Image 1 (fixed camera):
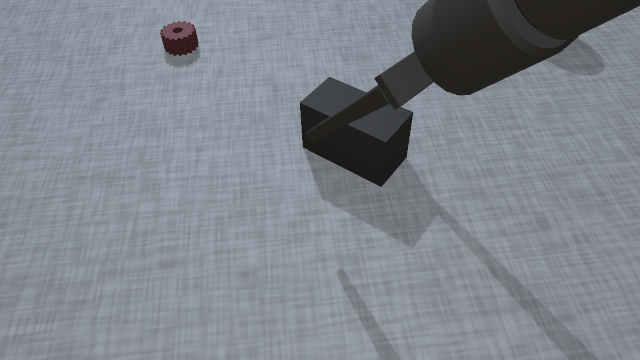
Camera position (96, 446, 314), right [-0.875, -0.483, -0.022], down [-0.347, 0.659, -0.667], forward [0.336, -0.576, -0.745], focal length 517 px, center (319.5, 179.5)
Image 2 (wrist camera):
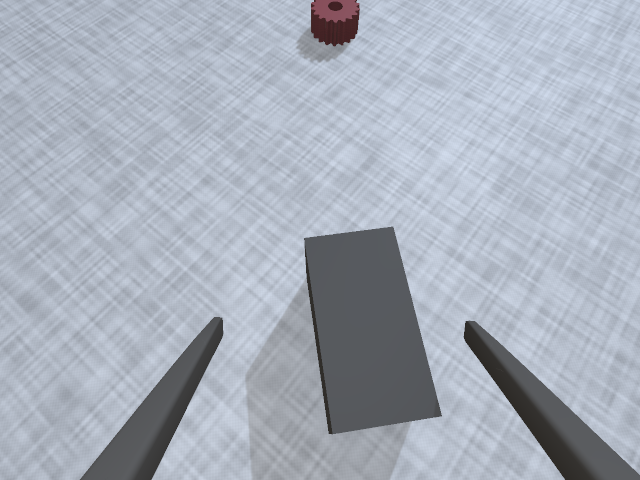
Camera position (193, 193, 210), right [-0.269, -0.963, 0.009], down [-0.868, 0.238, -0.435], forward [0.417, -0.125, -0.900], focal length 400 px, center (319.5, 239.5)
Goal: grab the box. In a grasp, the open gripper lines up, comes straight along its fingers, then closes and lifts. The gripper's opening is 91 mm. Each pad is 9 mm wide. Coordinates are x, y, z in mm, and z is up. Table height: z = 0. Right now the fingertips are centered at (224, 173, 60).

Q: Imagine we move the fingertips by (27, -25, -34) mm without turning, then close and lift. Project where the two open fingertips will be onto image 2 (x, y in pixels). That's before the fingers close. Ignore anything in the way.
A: (278, 276) and (463, 279)

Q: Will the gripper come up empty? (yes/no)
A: no
